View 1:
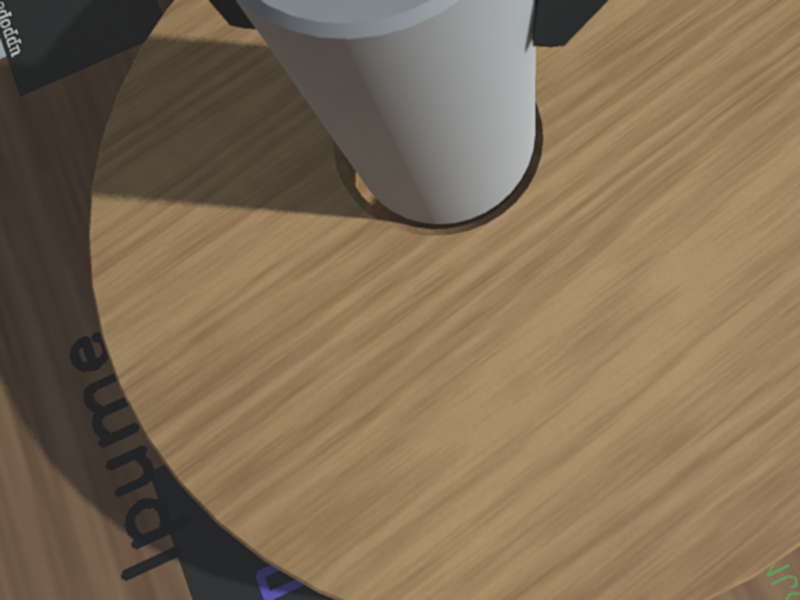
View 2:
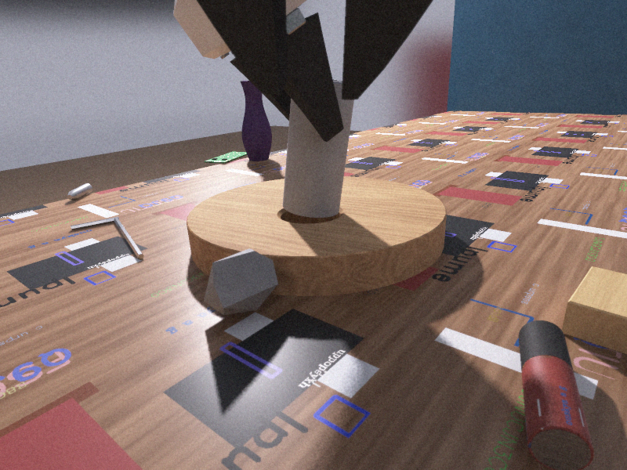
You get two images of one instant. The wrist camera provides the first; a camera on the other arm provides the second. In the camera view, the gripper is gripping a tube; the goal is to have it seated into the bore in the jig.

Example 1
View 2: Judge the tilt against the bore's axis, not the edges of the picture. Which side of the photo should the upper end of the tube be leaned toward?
The left.
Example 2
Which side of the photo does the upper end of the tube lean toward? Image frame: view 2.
The right.
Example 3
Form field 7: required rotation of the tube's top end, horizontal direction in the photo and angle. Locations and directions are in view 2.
Left, 8°
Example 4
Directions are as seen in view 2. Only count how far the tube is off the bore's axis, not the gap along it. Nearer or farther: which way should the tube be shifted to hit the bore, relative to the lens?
Nearer
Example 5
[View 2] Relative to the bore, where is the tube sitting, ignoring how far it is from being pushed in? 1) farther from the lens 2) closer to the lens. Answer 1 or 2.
1
